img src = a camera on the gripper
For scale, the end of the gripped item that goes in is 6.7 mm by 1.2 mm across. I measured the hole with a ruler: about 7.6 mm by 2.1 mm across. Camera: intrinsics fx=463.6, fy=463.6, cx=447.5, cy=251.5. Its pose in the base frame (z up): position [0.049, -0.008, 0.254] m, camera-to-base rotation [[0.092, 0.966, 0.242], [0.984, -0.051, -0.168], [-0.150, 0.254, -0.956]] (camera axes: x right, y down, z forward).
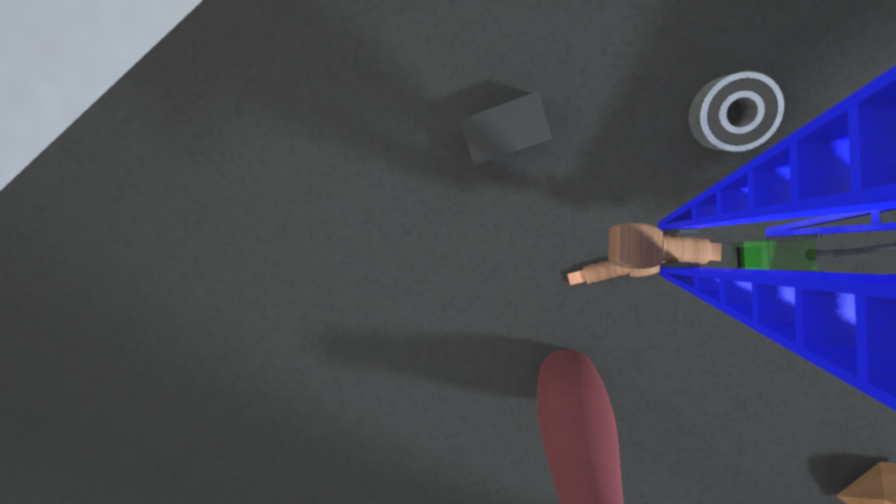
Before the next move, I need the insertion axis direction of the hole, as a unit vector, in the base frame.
[0.10, 0.95, -0.29]
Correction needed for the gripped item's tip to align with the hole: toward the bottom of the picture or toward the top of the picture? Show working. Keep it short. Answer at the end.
Tip at (719, 252), hole at (738, 257)
Gap along the axis ≈ 5.1 mm
Pushed straight in, it lands at (732, 251)
Its miss has a component of 6.1 px toward the top of the picture
Scale that way ≈ 2.66 px/mm
Offset = 6.1 / 2.66 = 2.3 mm
So: down
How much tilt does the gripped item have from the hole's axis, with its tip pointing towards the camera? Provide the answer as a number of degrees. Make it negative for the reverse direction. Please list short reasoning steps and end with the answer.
If it were straight, the gripped item would be seen about 51° from end-on
It's seen about 39° from end-on
Its rear end leans 51 - 39 = 12° nearer to the camera, so its tip points further from the camera
So: -12
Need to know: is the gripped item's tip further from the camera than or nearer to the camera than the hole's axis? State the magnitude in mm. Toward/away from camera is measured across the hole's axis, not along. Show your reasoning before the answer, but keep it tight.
Tip at (719, 252), hole at (738, 257)
Gap along the axis ≈ 5.1 mm
Pushed straight in, it lands at (732, 251)
Its miss has a component of 5.8 px further from the camera
Scale that way ≈ 2.01 px/mm
Offset = 5.8 / 2.01 = 2.9 mm
So: further, 2.9 mm
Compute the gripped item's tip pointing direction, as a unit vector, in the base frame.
[0.22, 0.85, -0.47]
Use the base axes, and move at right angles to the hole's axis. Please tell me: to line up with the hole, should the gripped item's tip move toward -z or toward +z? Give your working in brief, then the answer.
Move toward the bottom of the picture ≈ 2.3 mm, along [0.96, -0.01, 0.27]
Move further from the camera ≈ -2.9 mm, along [0.26, -0.31, -0.92]
z: 2.3 × 0.27 + -2.9 × -0.92 = 3.3 mm
So: +z
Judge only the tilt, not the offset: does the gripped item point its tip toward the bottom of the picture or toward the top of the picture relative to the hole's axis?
down
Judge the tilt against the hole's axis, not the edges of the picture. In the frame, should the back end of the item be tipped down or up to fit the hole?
down
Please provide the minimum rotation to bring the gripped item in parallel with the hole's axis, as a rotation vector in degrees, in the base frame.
[11, 1, 8]
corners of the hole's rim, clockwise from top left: (735, 247), (739, 247), (740, 267), (736, 267)
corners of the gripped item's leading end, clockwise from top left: (718, 243), (721, 243), (721, 260), (718, 260)
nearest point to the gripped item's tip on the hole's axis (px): (725, 257)
